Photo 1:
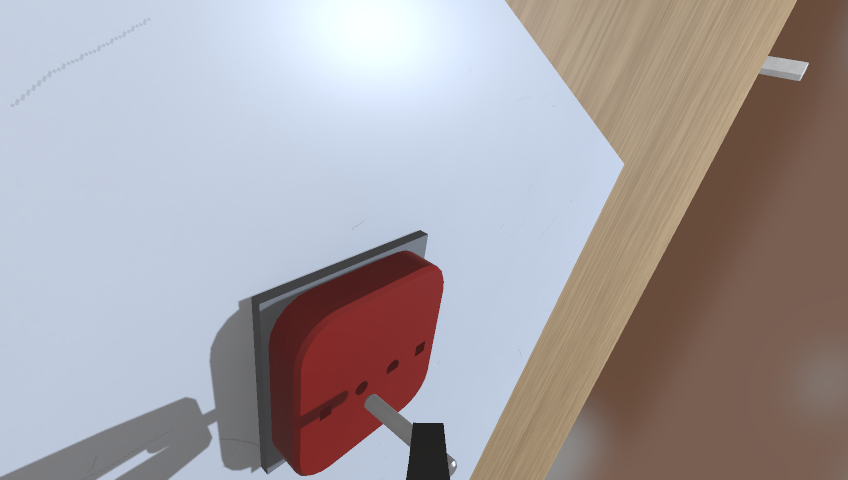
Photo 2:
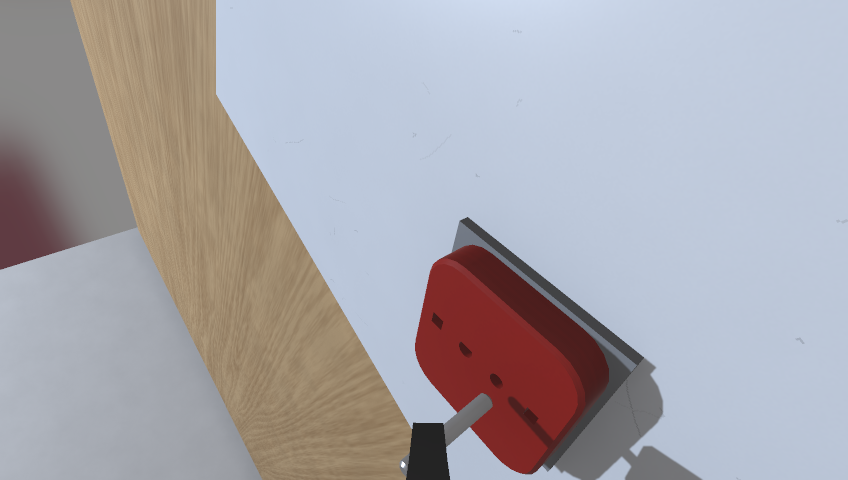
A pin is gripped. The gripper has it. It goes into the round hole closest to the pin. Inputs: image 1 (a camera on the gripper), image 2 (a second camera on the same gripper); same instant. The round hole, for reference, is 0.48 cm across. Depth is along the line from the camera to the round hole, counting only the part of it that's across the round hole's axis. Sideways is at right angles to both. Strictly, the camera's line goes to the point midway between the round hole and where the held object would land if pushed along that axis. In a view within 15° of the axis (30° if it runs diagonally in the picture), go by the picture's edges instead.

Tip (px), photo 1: [369, 399]
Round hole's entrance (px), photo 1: [361, 388]
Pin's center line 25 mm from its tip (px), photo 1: [438, 458]
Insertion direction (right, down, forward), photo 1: [-0.74, -0.41, 0.53]
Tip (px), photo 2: [487, 399]
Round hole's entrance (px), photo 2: [496, 381]
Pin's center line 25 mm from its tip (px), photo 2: [418, 458]
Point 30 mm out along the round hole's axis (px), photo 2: [414, 447]
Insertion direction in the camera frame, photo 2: [0.75, -0.36, 0.55]
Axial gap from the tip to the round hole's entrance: 5 mm
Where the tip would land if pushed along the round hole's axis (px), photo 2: [500, 388]
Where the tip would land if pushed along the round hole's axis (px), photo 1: [356, 388]

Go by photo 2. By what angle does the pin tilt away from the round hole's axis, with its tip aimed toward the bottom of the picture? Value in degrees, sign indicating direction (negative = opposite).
-1

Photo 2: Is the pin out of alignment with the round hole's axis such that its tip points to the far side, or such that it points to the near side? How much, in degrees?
Near side, 2°
